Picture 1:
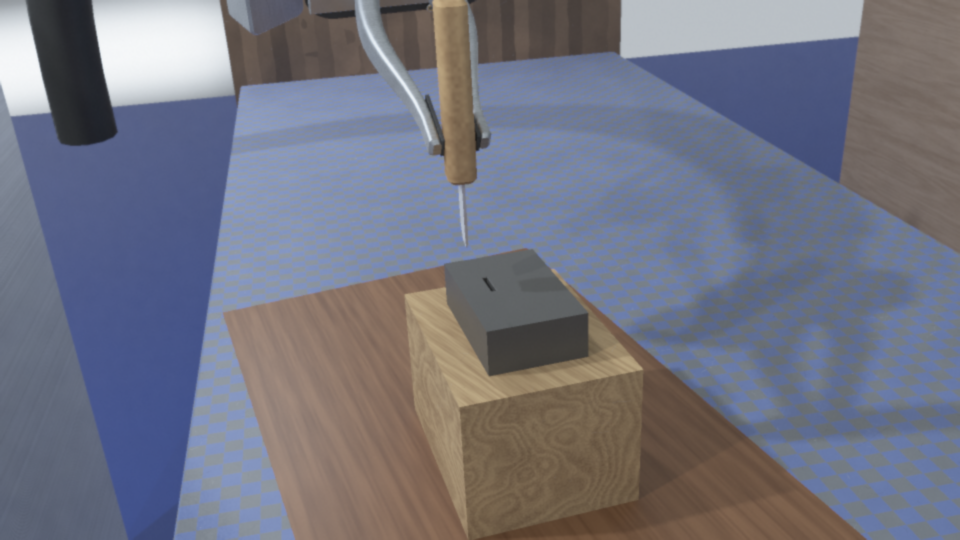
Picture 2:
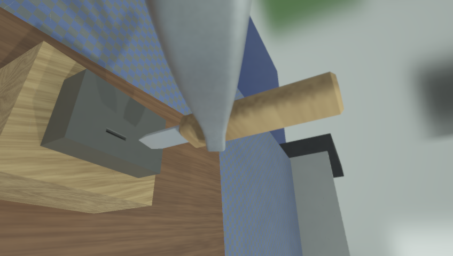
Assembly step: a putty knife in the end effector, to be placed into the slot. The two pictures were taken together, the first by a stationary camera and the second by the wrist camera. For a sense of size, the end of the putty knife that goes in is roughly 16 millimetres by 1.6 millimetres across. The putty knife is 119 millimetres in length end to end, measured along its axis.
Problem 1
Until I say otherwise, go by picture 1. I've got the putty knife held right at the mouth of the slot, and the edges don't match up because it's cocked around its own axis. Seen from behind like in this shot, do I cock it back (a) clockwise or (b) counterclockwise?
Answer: b

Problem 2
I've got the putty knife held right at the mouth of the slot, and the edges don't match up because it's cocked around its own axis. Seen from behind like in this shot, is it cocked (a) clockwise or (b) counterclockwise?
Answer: a

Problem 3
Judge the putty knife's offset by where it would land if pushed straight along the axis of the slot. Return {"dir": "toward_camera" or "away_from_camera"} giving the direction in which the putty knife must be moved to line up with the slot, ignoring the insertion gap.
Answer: {"dir": "away_from_camera"}

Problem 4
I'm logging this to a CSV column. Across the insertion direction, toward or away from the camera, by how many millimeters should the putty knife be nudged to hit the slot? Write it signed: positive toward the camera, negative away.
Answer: -6.1

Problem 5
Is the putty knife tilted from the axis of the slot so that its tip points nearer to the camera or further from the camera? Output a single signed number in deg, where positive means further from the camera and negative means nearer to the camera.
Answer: 0

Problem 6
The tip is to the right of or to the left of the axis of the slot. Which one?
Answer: Left

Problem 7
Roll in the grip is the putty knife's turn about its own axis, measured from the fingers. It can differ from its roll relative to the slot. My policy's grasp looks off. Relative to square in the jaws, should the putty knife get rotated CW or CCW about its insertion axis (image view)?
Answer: CCW

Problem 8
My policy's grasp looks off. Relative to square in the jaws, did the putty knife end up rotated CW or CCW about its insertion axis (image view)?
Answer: CW
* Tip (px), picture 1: (465, 242)
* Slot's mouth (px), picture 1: (489, 283)
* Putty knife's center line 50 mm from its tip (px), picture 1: (459, 147)
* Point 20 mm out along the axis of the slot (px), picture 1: (487, 248)
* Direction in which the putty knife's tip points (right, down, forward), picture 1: [0.05, 0.90, 0.43]
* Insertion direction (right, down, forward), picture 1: [0.05, 0.90, 0.43]
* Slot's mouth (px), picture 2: (116, 134)
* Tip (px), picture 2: (145, 144)
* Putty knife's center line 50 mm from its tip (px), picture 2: (210, 126)
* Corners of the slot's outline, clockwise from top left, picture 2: (107, 128), (126, 137), (125, 140), (106, 131)
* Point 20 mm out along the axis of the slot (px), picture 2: (137, 128)
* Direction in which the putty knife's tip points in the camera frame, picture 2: [-0.88, 0.23, 0.41]
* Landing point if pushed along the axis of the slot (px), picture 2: (116, 152)
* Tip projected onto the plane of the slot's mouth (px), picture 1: (468, 290)
